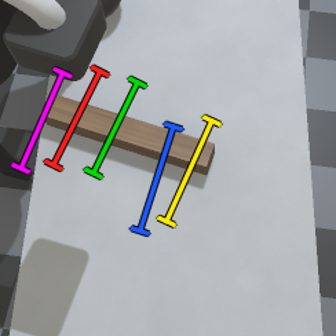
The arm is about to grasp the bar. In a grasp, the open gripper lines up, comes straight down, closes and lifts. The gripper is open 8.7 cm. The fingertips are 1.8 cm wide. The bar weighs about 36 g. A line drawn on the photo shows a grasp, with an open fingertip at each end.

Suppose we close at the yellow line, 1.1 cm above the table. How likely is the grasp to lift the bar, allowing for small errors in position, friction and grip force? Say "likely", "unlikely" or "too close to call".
likely
